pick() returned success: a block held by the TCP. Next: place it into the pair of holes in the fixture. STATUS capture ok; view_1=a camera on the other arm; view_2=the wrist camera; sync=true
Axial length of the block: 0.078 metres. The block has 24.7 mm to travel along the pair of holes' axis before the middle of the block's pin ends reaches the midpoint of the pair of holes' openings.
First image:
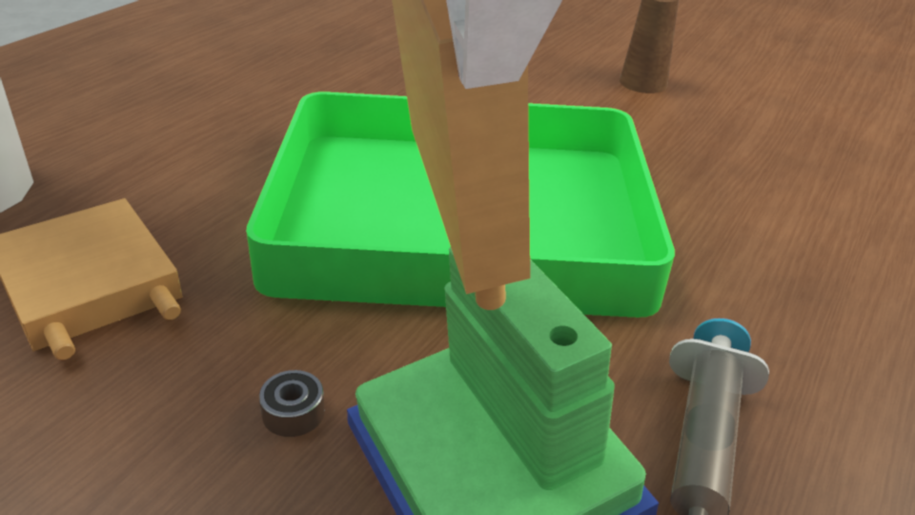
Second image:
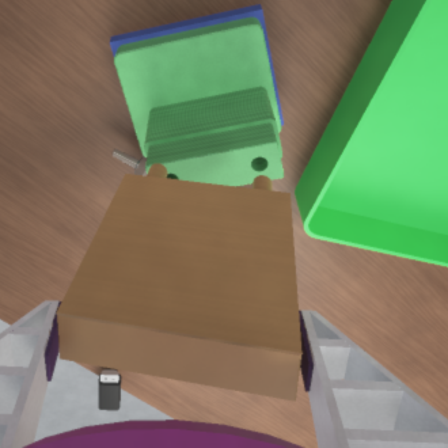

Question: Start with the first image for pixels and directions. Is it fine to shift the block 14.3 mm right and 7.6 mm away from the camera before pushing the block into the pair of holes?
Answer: No. Swing the block's back end 9 degrees away from the camera, pivoting on its tip. Roll it 14 degrees counterclockwise, as seen from its back end. Then make that move, and guide it straight in.
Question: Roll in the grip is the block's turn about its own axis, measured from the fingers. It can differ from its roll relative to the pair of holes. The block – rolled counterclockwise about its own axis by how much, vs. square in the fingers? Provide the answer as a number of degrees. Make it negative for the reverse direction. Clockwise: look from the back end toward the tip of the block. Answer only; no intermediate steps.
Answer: 0
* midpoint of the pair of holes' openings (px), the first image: (524, 292)
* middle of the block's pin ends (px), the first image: (469, 241)
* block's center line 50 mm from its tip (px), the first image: (454, 78)
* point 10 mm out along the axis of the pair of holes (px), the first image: (524, 265)
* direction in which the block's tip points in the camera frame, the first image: [0.08, 0.66, 0.75]
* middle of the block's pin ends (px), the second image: (209, 176)
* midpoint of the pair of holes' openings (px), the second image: (214, 172)
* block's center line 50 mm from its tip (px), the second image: (190, 270)
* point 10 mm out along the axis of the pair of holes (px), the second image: (215, 186)
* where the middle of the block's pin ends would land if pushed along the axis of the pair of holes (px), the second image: (207, 141)
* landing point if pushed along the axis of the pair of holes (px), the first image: (472, 311)
